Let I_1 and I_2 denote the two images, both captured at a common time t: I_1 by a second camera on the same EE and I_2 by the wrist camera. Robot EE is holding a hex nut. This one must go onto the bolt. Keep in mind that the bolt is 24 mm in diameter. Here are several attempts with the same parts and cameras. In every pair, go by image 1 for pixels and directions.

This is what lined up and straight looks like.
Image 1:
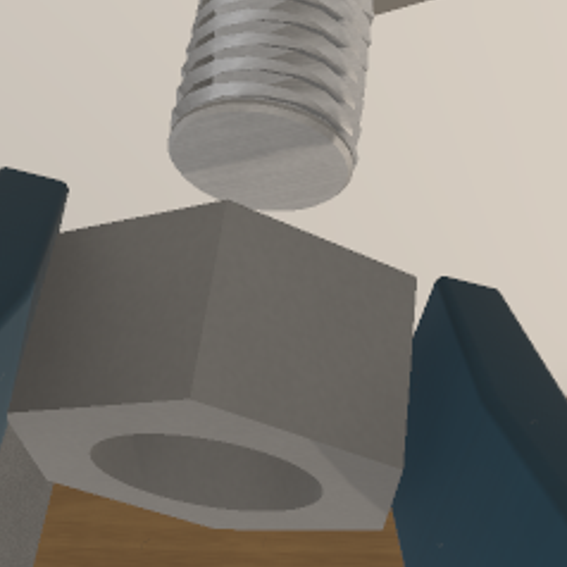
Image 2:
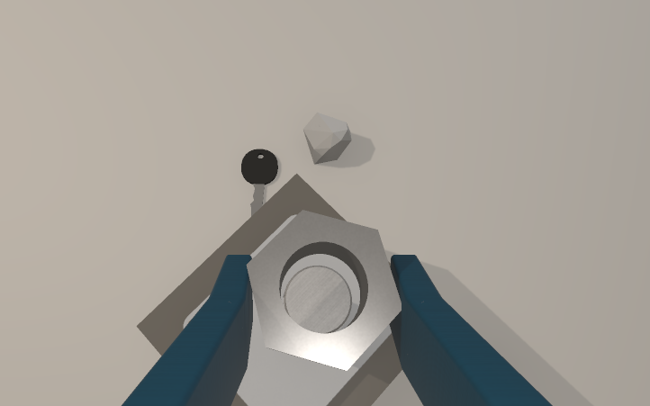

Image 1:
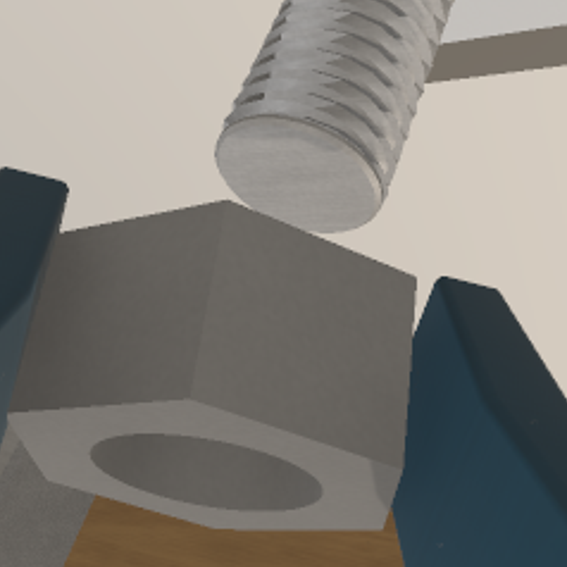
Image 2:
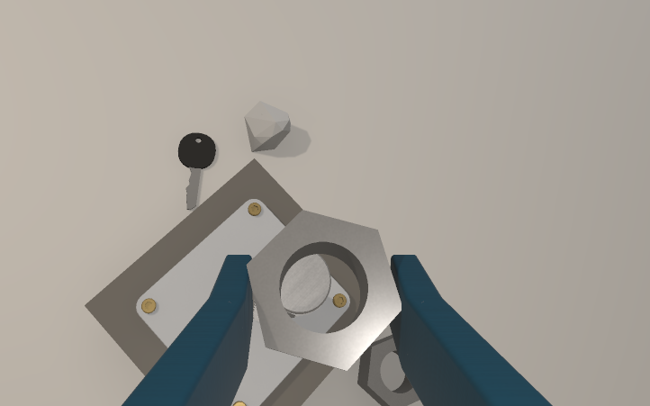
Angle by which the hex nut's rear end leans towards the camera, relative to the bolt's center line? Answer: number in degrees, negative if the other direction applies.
-1
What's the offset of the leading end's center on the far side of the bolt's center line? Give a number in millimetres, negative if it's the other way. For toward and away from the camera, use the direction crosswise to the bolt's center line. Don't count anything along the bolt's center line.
-7.0
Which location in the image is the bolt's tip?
(295, 182)
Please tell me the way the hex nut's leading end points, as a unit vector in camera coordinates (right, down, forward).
[0.16, -0.85, 0.50]
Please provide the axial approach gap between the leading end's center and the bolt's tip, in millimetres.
22.9

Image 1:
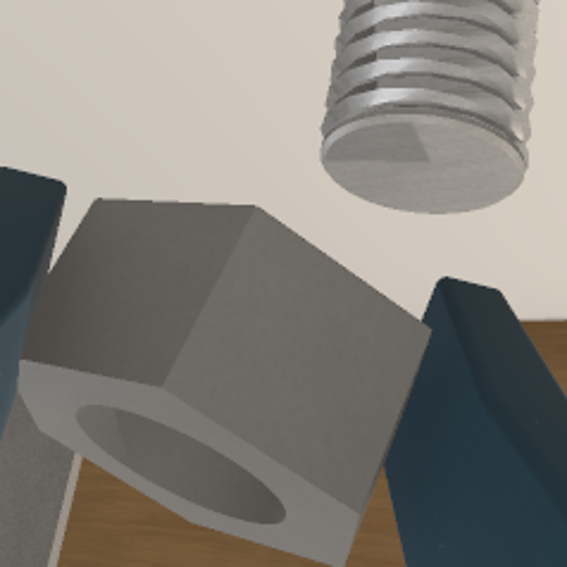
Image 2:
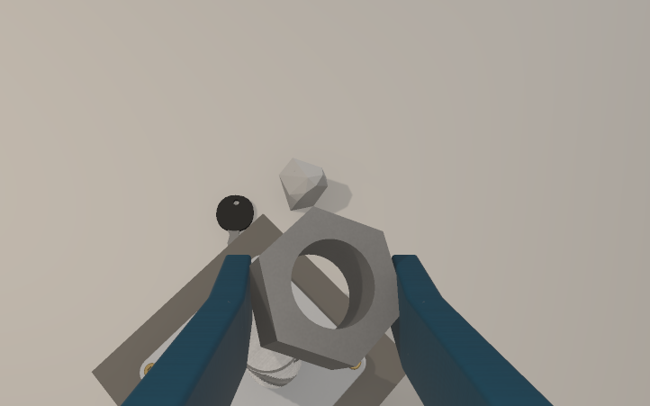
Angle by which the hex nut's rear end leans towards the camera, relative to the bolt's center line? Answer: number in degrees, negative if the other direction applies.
6
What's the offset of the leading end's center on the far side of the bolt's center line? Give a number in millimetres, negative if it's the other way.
5.9
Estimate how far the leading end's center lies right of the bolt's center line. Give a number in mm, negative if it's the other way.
-15.9
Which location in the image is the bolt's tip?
(419, 171)
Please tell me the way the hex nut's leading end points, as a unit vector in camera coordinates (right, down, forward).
[0.42, -0.78, 0.46]
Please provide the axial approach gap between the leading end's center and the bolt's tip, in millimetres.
16.9

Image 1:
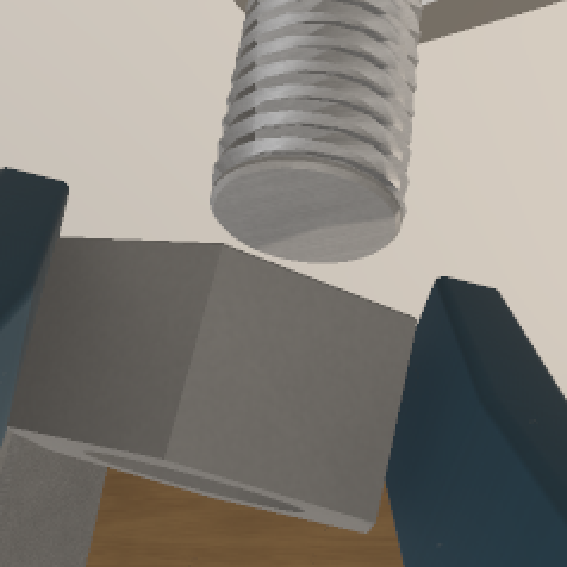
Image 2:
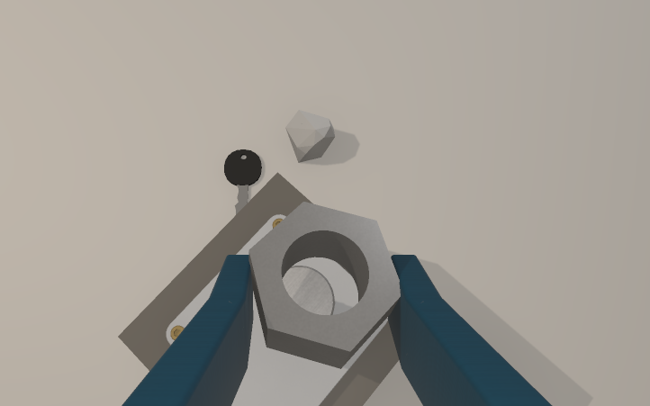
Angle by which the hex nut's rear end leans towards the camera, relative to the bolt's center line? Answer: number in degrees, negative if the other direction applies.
-12
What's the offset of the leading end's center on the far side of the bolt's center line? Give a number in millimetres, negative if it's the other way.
-0.4
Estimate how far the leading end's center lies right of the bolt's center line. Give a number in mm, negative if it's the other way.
-5.8
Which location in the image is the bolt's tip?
(304, 219)
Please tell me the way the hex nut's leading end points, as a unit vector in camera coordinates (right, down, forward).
[0.25, -0.92, 0.31]
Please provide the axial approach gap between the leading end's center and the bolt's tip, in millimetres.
12.3

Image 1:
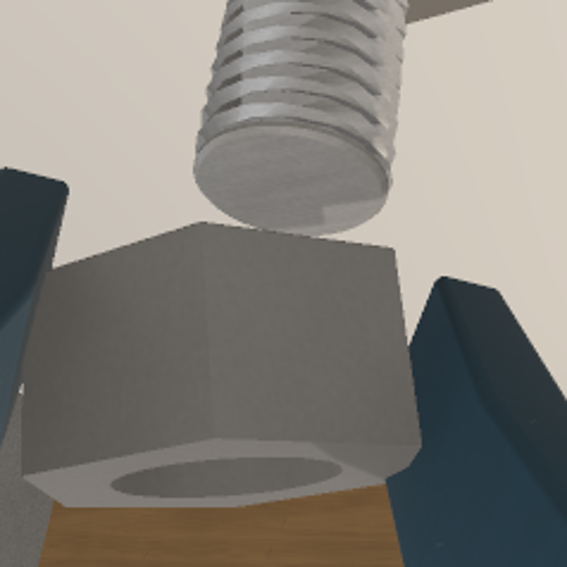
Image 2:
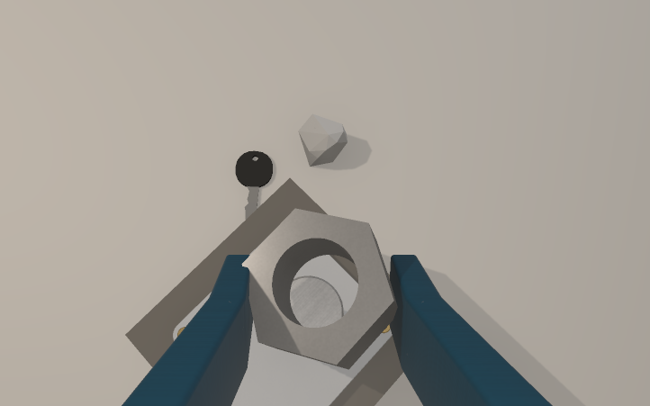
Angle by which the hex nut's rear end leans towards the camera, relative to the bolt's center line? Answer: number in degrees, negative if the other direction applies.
-7
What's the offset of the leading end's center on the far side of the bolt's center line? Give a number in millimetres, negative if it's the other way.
3.2
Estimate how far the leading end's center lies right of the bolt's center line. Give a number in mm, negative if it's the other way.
-6.4
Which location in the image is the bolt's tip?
(289, 188)
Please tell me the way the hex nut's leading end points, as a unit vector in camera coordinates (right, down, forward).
[-0.07, -0.91, 0.40]
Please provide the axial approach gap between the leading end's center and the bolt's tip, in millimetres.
13.7

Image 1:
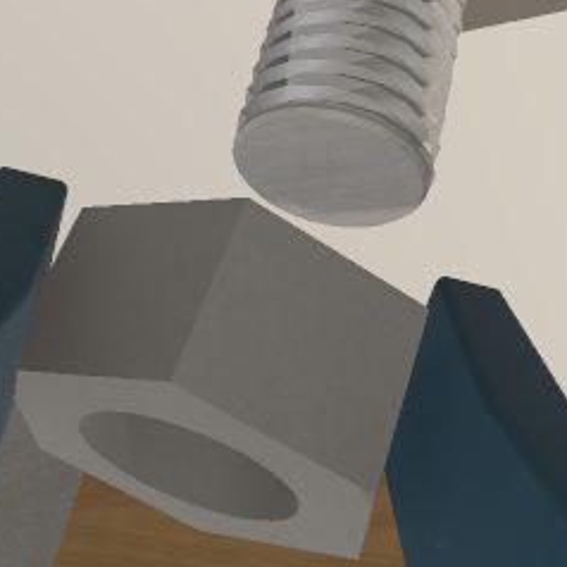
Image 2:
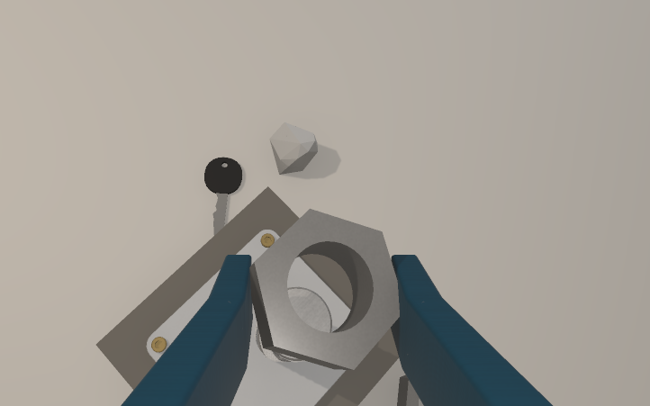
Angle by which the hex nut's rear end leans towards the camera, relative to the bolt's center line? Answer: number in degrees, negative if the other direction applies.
0
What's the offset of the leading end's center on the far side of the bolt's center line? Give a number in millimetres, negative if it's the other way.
7.0
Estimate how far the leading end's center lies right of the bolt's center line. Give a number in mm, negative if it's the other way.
-4.8
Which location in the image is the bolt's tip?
(328, 175)
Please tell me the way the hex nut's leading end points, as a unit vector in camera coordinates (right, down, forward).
[0.34, -0.79, 0.51]
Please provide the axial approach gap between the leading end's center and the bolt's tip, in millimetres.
14.9
